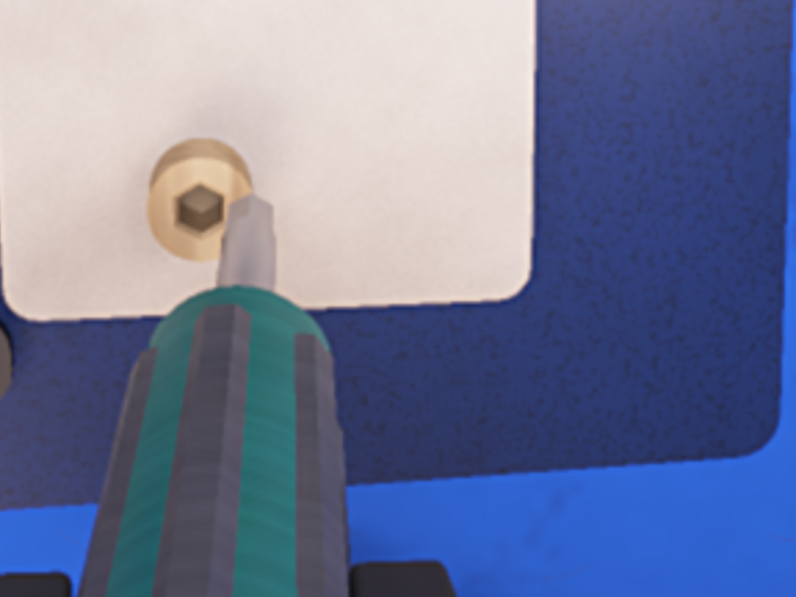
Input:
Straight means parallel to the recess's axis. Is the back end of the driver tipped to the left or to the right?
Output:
left
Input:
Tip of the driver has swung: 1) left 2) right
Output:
2
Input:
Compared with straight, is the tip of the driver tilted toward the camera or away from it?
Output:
The tip is tilted 3° toward the camera.
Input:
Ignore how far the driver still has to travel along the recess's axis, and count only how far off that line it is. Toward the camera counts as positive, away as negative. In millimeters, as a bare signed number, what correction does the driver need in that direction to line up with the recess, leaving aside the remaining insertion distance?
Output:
-3
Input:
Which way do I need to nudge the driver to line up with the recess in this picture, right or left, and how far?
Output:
Left, 9 mm
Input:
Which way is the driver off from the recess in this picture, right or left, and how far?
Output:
Right, 9 mm
